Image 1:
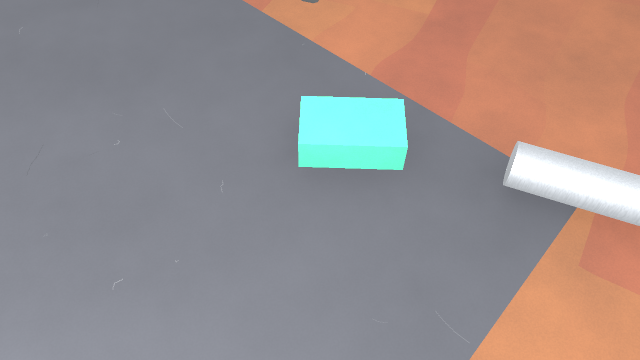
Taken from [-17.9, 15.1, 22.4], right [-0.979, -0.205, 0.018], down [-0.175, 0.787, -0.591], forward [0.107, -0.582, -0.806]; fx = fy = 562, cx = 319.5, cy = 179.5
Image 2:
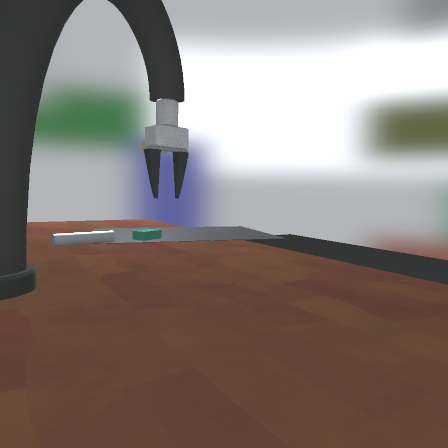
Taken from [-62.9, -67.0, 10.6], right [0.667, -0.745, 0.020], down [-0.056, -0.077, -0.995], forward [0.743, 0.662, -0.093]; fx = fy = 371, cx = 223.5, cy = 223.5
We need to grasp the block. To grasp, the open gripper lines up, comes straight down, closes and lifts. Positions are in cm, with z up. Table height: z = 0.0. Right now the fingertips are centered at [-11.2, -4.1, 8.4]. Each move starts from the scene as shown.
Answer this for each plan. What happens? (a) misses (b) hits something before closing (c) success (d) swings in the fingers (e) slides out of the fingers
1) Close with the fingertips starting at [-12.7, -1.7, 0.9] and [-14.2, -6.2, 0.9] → e
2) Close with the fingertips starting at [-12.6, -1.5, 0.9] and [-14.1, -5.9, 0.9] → e
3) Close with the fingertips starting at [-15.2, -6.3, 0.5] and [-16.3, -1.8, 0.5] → c
